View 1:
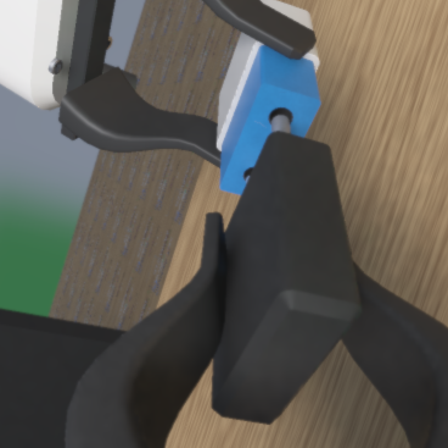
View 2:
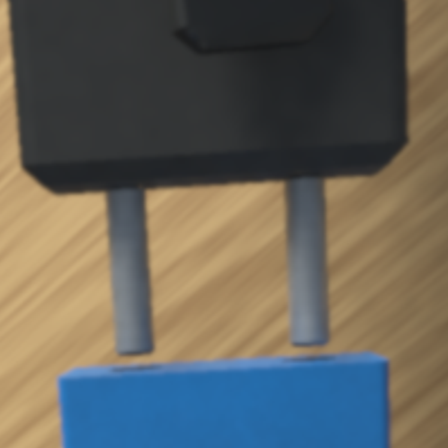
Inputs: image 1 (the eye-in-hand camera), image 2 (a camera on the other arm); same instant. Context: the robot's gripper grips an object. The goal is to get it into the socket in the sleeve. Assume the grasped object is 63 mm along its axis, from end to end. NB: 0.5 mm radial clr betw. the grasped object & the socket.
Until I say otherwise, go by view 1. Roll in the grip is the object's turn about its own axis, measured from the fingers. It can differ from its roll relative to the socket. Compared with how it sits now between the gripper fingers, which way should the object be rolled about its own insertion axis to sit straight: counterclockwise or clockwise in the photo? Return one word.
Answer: counterclockwise

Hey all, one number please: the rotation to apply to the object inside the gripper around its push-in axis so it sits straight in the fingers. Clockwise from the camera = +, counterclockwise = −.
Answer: -23°

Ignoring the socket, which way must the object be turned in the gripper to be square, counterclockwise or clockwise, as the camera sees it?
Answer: It must be turned counterclockwise in the gripper.
